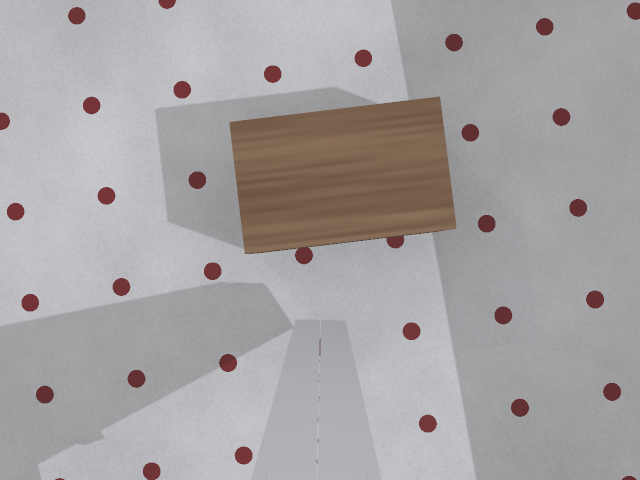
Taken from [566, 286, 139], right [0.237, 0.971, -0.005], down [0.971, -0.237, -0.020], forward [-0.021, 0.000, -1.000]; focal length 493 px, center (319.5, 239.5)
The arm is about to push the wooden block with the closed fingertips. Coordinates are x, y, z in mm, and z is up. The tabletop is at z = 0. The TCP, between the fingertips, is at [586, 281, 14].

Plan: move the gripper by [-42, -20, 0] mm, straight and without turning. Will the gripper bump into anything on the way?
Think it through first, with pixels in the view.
Path of the gripper's tip: [320, 332] to [205, 188]
Height above the table: 14 mm to 14 mm
After 20 mm, a finger hits the wooden block at [246, 253].
Answer: Yes.
